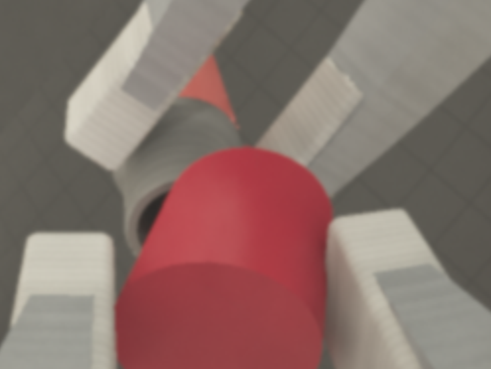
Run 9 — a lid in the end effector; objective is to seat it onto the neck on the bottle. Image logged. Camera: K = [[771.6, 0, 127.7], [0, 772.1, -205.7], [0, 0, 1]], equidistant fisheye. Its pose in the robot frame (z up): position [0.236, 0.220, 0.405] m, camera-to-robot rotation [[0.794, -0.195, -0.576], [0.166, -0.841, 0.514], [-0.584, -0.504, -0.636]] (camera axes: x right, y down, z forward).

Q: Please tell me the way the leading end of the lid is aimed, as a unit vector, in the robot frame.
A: [-0.34, 0.55, -0.77]
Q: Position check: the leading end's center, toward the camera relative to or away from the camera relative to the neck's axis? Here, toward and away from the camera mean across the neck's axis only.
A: Toward
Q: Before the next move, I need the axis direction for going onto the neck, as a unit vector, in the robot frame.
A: [-0.58, 0.53, -0.62]
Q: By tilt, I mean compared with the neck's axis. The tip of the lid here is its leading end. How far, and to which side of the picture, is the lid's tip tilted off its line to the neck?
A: 16° to the right
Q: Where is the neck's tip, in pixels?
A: (188, 228)
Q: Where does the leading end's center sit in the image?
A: (248, 218)
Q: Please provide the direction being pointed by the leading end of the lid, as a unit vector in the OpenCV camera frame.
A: [0.27, -0.01, 0.96]
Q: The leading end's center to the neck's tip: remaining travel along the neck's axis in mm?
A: 4.5 mm
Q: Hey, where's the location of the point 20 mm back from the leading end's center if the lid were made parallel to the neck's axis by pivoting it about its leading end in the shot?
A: (272, 298)
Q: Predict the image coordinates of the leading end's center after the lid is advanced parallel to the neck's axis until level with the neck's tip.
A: (244, 203)
